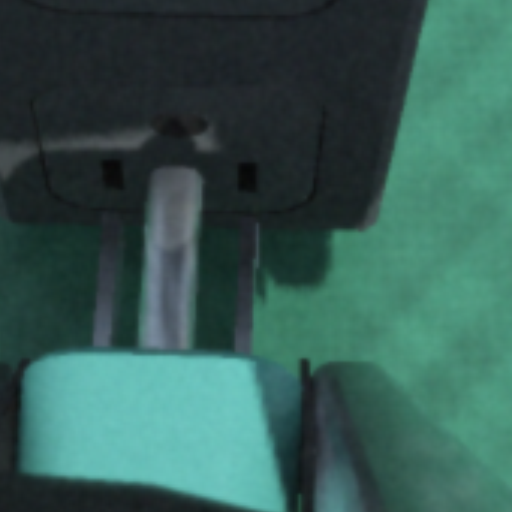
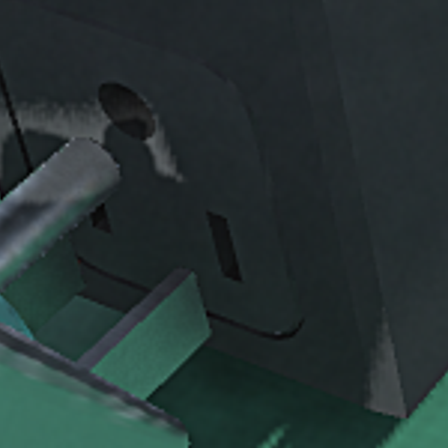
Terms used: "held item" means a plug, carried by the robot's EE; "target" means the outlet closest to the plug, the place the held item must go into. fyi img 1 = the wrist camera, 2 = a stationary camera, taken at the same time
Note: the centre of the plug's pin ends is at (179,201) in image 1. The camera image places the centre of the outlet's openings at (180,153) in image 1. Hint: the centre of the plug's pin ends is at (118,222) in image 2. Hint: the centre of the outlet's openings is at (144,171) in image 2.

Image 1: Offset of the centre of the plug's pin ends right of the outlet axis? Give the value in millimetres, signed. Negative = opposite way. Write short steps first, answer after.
Tip at (179,201), outlet at (180,153)
Gap along the axis ≈ 3.9 mm
Pushed straight in, it lands at (180,161)
Its miss has a component of 0.7 px right
Scale that way ≈ 10.93 px/mm
Offset = 0.7 / 10.93 = 0.1 mm
Answer: 0.1

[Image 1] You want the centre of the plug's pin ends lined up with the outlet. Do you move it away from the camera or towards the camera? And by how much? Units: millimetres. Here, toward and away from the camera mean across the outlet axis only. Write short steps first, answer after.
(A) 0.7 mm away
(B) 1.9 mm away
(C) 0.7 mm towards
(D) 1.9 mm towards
Image 1: tip at (179,201), outlet at (180,153)
Image 2: tip at (118,222), outlet at (144,171)
Let g be the gap along the axis, d the offset away from image 1's camera, and s the offset to the right in image 1
s ≈ 0.1 mm
In image 1 it looks 4.4 mm out along the axis: 0.91 g + 0.42 d = 4.4
In image 2 it looks 1.3 mm across the axis (down is positive): 0.66 d + 0.75 s = 1.3
Solving: g = 4.0 mm, d = 1.9 mm
Answer: D

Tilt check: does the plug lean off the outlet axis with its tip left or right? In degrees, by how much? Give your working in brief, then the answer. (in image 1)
Tip at (179,201)
20 mm back along its center line: (166,409)
If it were straight, that would be at (173,411)
The difference has a component of 6.4 px left
At about 11.46 px/mm, that's 6.4 / 11.46 = 0.6 mm
Its back end leans asin(0.6 / 20) = 2° that way, so its tip points right
Answer: Right, 2 degrees
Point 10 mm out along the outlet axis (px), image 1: (177,255)
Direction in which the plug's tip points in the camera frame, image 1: [0.03, -0.93, 0.37]
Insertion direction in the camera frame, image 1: [0.01, -0.94, 0.35]
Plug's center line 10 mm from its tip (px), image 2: (31,300)
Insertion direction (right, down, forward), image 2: [0.49, -0.68, 0.54]
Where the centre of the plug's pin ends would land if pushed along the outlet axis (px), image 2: (149,191)

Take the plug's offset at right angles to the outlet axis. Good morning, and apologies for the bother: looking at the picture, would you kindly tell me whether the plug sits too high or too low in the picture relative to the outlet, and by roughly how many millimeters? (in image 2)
Too low, by 1.3 mm
